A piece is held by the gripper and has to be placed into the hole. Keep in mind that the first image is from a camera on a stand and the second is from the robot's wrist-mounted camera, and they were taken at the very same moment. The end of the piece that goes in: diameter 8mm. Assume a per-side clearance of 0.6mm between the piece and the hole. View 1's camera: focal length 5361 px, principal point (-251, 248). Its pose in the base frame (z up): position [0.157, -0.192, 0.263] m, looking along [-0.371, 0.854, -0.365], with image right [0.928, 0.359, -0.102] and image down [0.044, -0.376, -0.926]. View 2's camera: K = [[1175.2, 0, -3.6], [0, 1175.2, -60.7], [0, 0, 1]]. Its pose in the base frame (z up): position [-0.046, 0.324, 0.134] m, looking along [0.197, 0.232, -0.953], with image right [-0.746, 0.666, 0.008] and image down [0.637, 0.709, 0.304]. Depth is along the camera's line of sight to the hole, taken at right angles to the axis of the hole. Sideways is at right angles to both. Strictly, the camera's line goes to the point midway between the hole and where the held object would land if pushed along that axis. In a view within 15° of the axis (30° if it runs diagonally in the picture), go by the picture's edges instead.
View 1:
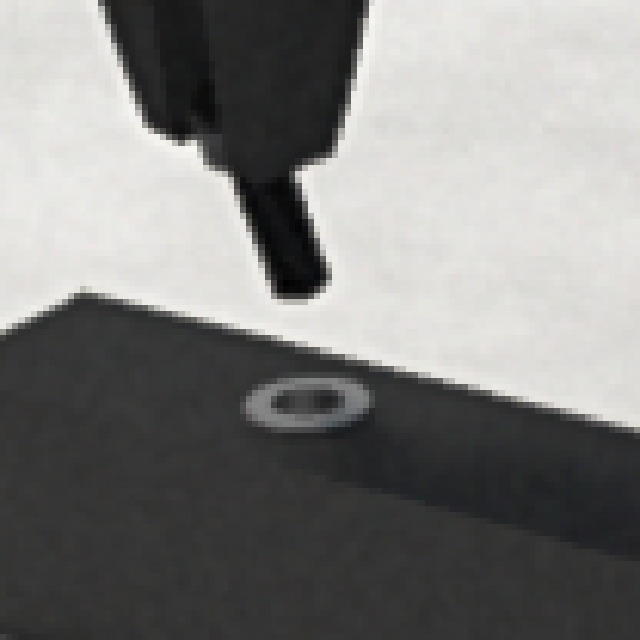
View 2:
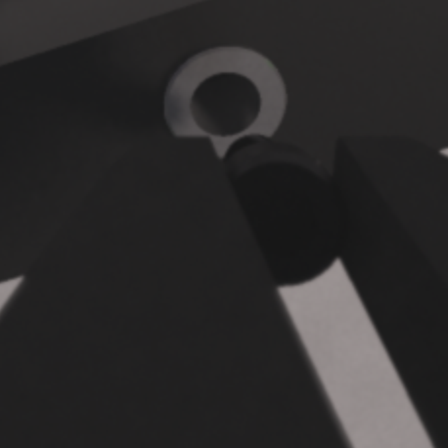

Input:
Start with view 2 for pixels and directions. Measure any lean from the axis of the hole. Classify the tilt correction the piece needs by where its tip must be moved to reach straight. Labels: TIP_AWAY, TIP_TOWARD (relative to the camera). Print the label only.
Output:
TIP_TOWARD

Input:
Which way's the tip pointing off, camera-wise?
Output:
Away from the camera.

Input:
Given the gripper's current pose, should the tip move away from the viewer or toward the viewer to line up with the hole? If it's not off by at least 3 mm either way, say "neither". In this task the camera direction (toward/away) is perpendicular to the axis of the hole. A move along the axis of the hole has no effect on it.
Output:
neither
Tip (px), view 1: (301, 283)
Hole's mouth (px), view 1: (308, 401)
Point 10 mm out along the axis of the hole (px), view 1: (303, 328)
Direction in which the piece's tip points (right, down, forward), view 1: [0.32, 0.74, 0.60]
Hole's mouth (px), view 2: (225, 104)
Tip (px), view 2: (255, 166)
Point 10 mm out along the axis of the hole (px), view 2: (241, 140)
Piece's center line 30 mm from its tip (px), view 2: (279, 218)
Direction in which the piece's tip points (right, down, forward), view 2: [0.14, 0.03, 0.99]
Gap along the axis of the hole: 15.8 mm
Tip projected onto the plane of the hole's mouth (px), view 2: (229, 107)
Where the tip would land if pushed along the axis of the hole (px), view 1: (309, 399)
